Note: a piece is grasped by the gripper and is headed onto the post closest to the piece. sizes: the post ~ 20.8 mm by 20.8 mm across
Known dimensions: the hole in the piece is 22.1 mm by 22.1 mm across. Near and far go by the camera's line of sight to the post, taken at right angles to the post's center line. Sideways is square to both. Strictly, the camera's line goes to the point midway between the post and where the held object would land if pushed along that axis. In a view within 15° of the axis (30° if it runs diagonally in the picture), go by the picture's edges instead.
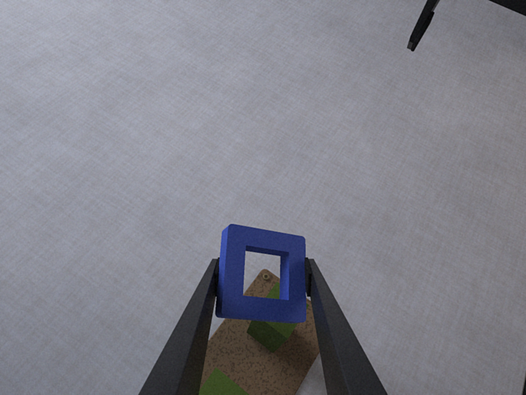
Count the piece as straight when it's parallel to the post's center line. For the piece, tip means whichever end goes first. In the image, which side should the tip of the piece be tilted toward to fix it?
Right
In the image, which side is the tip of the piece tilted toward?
Left
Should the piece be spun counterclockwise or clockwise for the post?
Clockwise
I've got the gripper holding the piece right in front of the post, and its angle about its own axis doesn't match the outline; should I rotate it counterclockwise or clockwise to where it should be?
Rotate it 35° clockwise.
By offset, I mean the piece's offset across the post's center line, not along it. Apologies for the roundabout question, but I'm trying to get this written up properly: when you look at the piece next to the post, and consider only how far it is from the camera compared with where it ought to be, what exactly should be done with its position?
Move it closer to the camera
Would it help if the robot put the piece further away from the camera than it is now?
No
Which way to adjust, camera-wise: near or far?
Near.
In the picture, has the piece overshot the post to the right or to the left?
It has overshot to the left.
